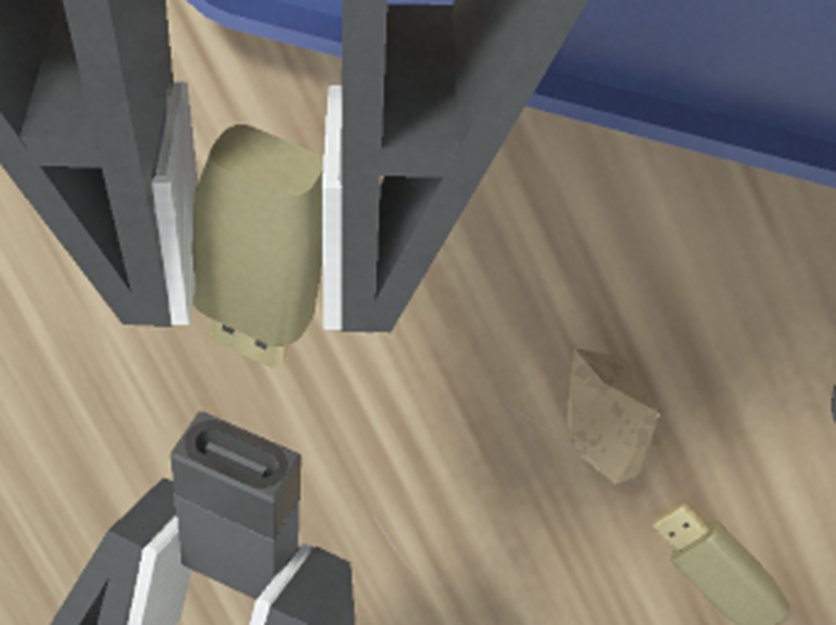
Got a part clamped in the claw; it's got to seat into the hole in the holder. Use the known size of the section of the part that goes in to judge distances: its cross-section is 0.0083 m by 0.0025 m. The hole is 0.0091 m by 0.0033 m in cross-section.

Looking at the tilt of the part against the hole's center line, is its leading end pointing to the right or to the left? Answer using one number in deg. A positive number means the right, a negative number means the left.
-4
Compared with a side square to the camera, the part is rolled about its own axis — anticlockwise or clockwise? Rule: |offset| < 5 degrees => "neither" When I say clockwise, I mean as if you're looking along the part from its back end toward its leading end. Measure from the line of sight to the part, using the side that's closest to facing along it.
clockwise
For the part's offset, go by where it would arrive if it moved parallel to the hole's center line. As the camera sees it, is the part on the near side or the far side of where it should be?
the far side
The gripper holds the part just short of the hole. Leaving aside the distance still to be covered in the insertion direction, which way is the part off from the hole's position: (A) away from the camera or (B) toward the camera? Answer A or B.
A
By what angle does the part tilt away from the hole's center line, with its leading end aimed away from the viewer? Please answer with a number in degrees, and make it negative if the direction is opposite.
2
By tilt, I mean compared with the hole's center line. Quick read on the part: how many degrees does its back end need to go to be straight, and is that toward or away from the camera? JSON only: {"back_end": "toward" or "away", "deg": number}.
{"back_end": "away", "deg": 2}
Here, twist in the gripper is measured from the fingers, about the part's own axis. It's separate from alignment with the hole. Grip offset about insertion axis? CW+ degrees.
+23°
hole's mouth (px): (235, 453)
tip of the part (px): (248, 347)
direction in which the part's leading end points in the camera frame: [-0.12, 0.62, 0.78]
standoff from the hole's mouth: 8.7 mm
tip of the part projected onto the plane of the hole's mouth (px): (249, 396)
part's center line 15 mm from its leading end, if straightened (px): (246, 249)
